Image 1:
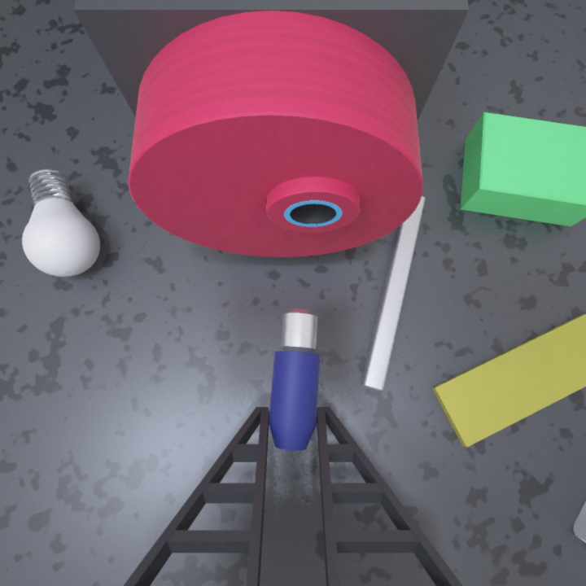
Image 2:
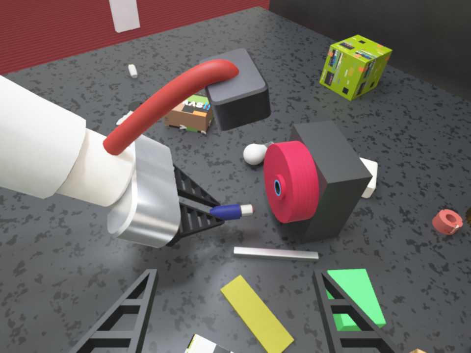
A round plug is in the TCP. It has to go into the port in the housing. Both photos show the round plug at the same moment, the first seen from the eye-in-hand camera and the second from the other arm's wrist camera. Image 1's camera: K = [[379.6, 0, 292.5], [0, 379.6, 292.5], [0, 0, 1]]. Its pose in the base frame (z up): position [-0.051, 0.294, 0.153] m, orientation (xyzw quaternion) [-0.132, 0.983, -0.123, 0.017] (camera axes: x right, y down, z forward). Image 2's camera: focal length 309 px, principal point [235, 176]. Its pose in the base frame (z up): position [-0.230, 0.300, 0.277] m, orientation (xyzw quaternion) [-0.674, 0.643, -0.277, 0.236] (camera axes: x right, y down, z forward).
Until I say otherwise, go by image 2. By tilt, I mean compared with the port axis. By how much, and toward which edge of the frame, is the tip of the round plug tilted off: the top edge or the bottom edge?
3.0° toward the bottom edge

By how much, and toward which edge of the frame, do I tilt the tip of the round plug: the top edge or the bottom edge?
3.0° toward the top edge

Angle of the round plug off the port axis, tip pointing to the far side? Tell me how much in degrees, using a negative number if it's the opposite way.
-3.6

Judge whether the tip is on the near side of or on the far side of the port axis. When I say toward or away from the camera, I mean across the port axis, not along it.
far side

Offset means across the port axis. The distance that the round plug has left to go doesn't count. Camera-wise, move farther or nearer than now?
Nearer

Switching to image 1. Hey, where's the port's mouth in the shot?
[313, 214]

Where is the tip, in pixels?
[300, 311]

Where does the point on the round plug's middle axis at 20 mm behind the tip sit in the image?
[296, 372]

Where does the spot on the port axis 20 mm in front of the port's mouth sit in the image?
[314, 288]

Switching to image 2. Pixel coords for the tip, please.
[252, 209]

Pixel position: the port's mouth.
[277, 187]

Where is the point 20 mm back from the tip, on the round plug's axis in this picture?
[233, 212]

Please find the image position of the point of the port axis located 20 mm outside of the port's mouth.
[256, 191]

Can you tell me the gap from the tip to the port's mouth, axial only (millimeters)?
19.0

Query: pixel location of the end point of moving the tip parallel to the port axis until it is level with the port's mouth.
[271, 206]

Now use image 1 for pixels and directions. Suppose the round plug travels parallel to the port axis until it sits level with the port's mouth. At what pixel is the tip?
[300, 257]
